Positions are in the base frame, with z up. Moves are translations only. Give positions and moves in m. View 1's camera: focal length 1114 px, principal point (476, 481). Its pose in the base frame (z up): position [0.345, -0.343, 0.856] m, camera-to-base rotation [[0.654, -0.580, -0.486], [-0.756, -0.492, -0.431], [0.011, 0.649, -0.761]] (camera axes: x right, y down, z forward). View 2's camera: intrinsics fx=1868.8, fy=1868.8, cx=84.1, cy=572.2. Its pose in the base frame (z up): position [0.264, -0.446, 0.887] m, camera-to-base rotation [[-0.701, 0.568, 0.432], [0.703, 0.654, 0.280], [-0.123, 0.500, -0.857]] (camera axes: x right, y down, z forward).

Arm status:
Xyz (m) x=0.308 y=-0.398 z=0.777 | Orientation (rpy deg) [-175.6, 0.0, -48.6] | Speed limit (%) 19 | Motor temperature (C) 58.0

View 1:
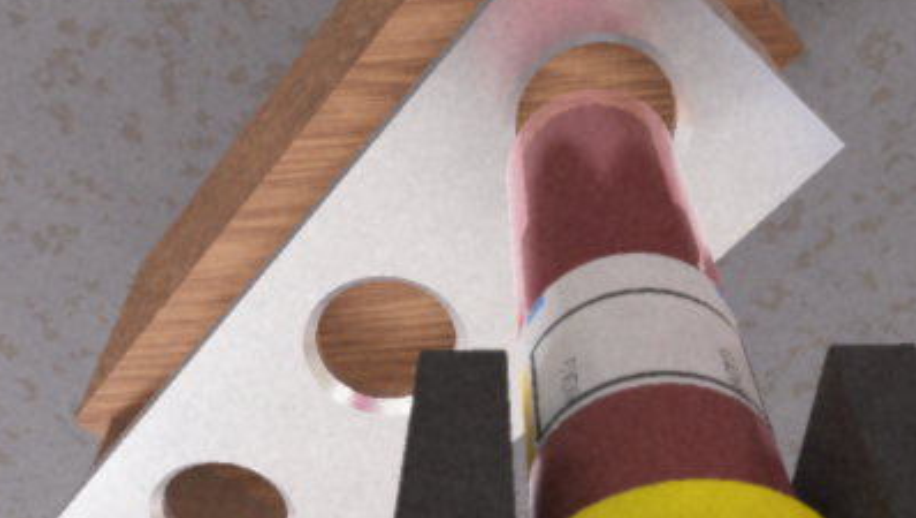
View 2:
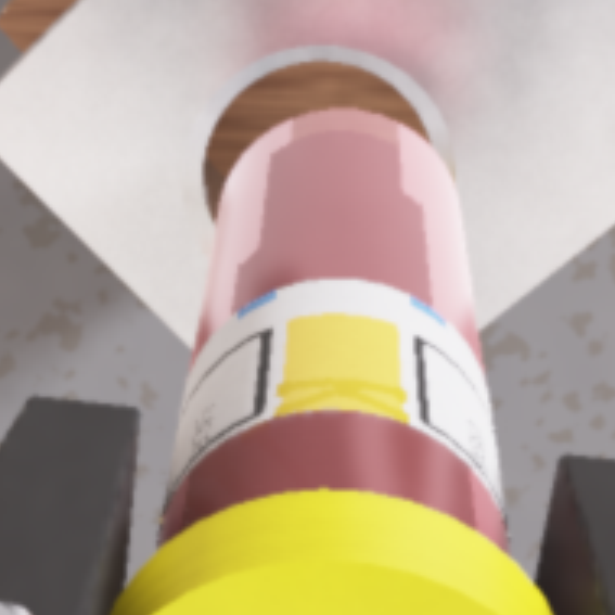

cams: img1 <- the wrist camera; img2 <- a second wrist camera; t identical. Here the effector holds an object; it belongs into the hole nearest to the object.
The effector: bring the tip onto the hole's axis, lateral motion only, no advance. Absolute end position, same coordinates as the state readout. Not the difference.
x=0.310 y=-0.399 z=0.777
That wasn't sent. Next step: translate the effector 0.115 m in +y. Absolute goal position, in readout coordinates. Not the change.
x=0.308 y=-0.283 z=0.777
